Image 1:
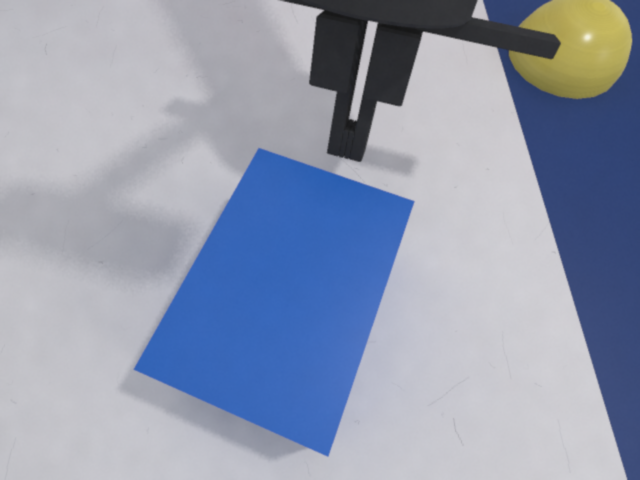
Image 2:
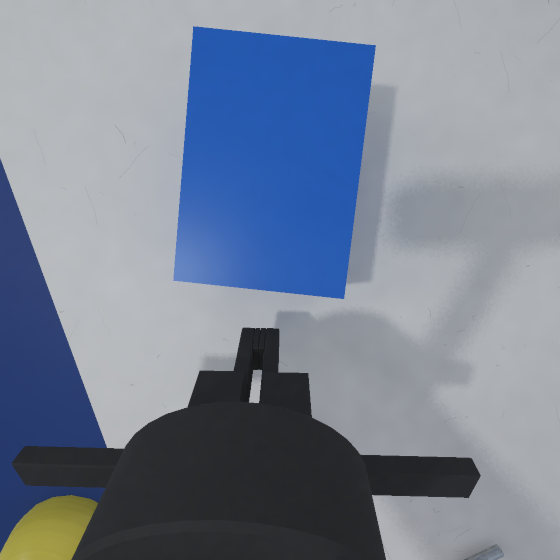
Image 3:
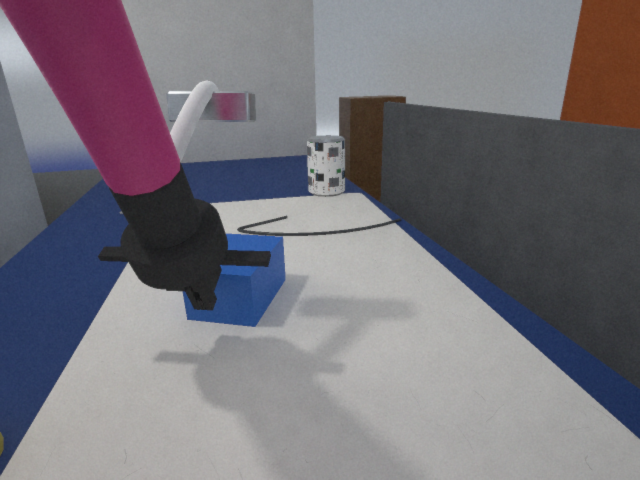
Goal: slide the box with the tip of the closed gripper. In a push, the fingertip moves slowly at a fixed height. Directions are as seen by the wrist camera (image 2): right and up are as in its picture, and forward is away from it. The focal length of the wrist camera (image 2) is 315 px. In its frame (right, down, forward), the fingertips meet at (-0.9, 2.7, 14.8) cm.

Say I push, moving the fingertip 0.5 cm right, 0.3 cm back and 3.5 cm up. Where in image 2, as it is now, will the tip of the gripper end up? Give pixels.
(271, 263)

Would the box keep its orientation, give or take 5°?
Yes

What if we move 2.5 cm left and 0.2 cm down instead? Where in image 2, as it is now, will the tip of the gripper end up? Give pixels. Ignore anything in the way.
(207, 342)

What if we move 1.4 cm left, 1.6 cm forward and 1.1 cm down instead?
(235, 353)
